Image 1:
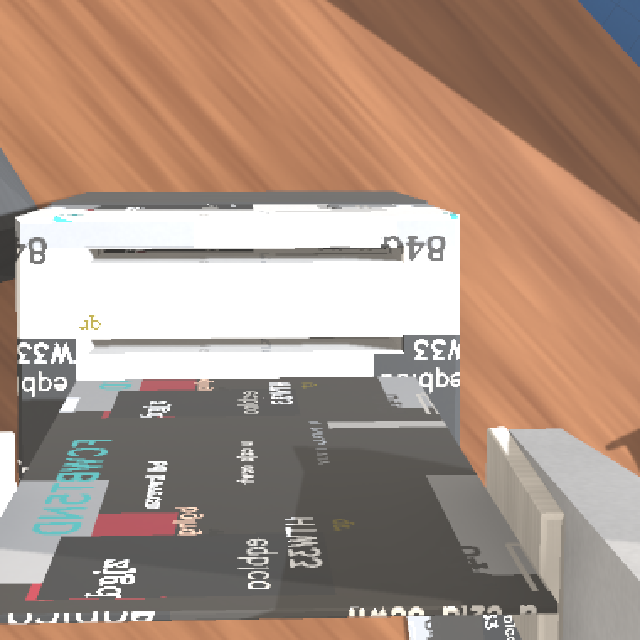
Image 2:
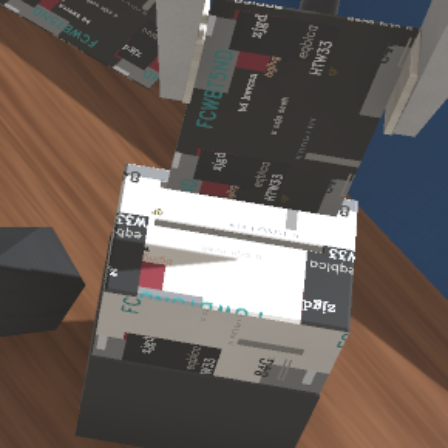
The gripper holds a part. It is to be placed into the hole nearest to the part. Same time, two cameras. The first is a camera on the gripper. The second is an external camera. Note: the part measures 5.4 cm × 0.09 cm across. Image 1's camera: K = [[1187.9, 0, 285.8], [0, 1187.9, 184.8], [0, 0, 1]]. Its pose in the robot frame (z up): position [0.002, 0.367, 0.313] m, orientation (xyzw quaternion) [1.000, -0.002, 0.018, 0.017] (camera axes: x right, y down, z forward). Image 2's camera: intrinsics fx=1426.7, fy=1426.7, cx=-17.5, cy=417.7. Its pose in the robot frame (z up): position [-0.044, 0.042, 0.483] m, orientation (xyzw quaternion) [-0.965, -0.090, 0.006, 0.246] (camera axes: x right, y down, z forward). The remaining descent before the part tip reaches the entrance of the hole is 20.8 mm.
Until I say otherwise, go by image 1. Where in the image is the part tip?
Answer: [247, 380]
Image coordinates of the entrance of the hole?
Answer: [245, 345]
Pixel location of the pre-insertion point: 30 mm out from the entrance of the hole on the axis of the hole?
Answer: [246, 378]
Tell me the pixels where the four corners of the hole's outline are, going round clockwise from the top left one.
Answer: [88, 339], [401, 336], [401, 351], [88, 353]
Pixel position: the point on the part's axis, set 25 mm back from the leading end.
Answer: [248, 423]
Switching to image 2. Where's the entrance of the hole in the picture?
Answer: [238, 235]
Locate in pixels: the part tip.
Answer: [251, 202]
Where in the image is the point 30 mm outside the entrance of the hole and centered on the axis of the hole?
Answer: [256, 178]
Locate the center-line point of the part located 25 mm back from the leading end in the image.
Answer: [267, 154]
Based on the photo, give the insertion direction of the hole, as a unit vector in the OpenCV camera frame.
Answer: [-0.03, 0.48, 0.88]
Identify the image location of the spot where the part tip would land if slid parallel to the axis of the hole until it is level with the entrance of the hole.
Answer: [238, 240]
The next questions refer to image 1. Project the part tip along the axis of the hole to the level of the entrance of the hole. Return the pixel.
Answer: [246, 357]
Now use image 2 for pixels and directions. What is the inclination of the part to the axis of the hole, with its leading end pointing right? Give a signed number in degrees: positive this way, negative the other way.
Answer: -1
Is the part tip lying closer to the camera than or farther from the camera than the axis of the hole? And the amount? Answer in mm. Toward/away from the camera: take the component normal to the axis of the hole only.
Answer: 2.1 mm closer
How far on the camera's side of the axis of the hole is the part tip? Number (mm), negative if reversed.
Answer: 2.1
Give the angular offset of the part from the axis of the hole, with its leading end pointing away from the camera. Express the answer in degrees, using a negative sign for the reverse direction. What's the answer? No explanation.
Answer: 2
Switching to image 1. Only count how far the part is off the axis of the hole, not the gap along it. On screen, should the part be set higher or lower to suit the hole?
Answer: higher
